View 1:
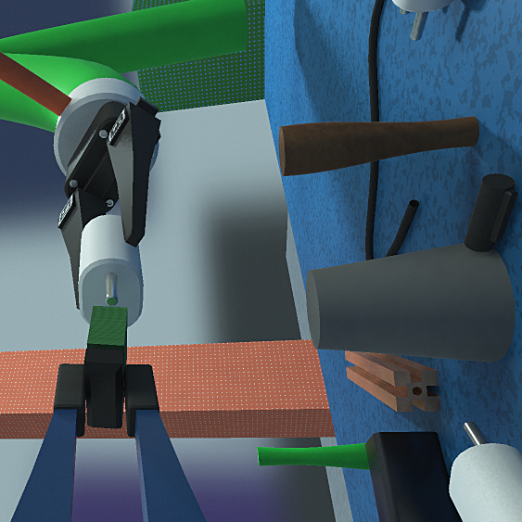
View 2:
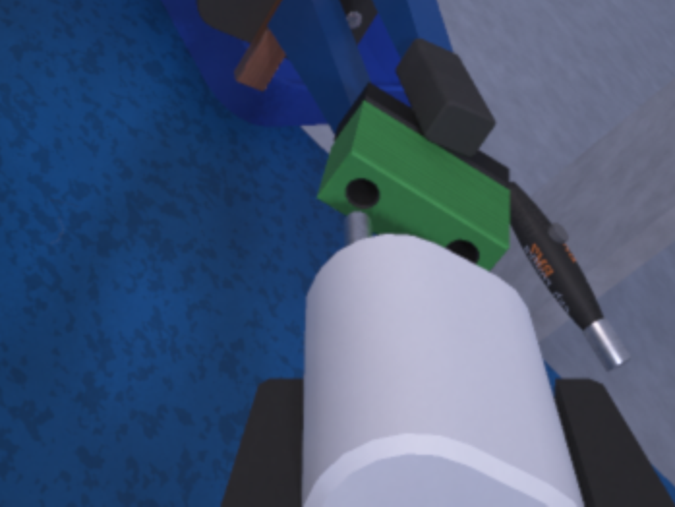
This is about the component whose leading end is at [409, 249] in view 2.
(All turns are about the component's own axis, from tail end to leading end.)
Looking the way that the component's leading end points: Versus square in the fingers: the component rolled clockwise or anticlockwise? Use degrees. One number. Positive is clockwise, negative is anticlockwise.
31

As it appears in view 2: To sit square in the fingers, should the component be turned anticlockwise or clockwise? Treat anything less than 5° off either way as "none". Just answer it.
Anticlockwise

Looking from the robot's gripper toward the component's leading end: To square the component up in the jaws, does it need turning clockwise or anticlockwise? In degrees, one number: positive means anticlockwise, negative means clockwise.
31

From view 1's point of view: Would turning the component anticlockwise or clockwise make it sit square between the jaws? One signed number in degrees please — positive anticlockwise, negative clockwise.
-31
